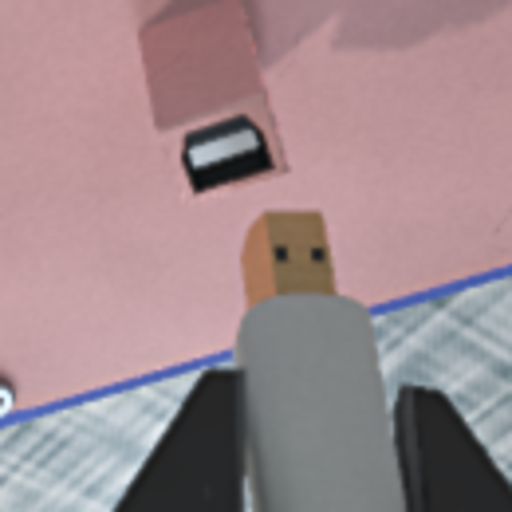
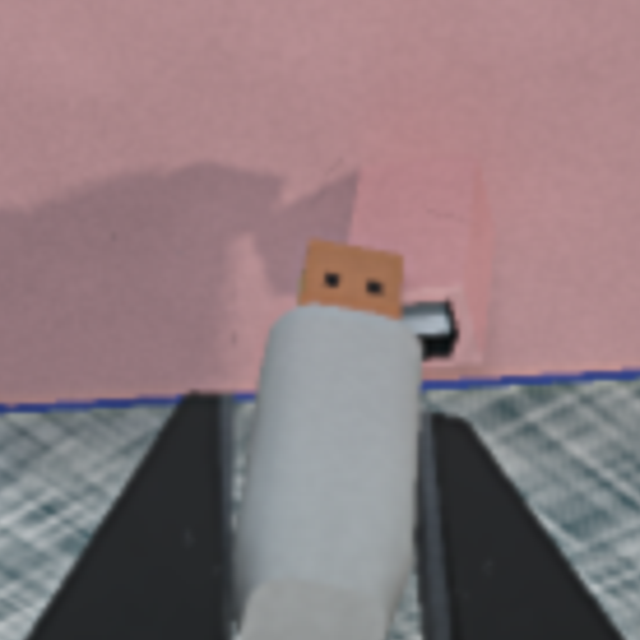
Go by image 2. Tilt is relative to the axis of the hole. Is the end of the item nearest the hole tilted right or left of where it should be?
left
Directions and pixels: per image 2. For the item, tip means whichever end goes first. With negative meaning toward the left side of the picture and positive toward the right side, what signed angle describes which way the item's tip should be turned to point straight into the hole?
+2.3°
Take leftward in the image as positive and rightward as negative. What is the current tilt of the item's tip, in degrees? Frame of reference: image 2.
2.3°
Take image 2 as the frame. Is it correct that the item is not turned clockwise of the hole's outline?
No
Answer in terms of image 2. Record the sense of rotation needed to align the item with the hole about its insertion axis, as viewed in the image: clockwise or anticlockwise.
anticlockwise
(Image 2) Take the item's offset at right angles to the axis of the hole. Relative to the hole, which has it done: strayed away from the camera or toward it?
toward
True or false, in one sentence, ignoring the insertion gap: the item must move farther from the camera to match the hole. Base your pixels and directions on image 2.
True, it must move farther from the camera.
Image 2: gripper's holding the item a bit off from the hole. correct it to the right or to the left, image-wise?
to the right
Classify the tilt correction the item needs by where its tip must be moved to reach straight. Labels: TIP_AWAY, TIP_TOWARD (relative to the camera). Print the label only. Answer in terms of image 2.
TIP_TOWARD
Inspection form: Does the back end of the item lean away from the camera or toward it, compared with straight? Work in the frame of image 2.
The back end leans 10.6° toward the camera.
